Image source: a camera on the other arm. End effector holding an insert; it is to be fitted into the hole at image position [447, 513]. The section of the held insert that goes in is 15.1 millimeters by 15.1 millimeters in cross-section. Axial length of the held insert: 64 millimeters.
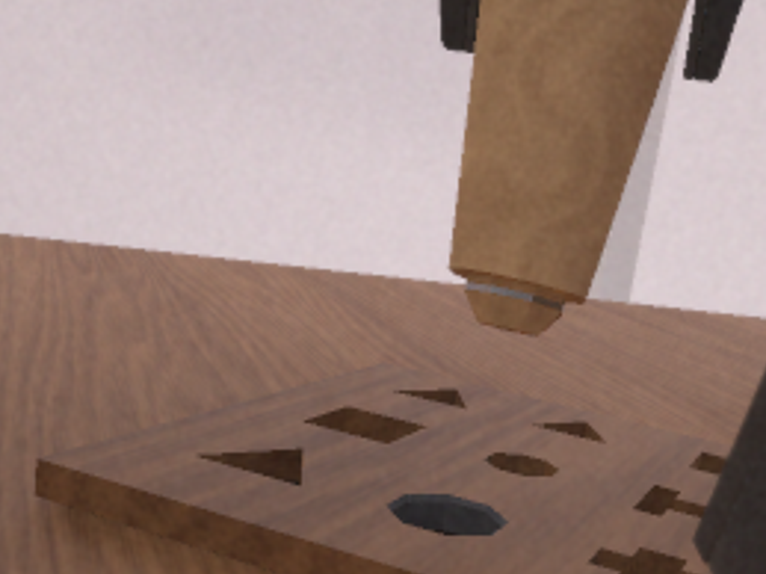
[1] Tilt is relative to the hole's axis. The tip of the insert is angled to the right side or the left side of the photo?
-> It is angled to the left side.
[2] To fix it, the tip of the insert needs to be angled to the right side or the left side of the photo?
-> It needs to be angled to the right side.
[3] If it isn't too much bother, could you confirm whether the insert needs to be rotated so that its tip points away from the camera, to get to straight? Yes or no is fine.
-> Yes
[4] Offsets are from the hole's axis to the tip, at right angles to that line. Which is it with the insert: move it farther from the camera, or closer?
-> Move it closer to the camera, 11.4 mm.
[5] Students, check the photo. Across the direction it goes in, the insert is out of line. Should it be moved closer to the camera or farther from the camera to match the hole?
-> Closer
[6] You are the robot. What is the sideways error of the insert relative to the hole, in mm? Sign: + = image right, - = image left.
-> +4.6 mm
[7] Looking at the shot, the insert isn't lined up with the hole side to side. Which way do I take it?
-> Left
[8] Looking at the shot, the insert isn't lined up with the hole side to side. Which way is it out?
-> Right
